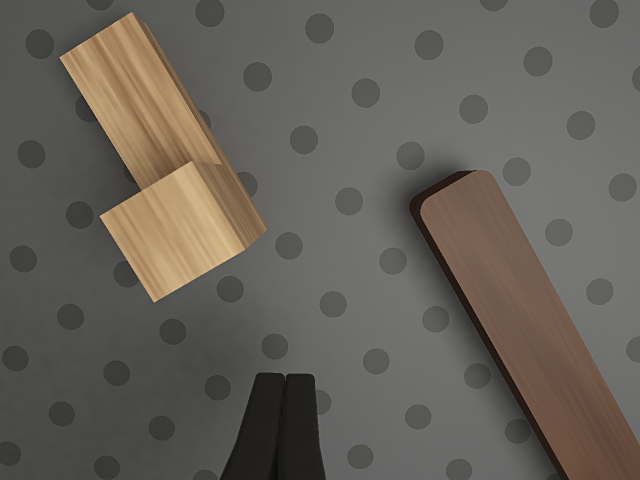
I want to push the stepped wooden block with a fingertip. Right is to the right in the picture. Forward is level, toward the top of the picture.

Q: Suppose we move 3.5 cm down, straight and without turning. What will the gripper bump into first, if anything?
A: Nothing

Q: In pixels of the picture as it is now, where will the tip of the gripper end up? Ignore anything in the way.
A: (292, 358)

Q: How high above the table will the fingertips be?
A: 1.6 cm

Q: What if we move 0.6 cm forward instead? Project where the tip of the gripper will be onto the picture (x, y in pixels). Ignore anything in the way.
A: (285, 381)

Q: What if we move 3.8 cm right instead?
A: (412, 399)

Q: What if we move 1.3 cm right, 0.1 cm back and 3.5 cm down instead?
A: (327, 362)

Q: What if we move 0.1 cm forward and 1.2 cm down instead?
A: (288, 379)

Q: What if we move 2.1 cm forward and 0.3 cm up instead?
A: (284, 335)

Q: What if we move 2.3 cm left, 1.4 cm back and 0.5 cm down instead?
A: (212, 434)
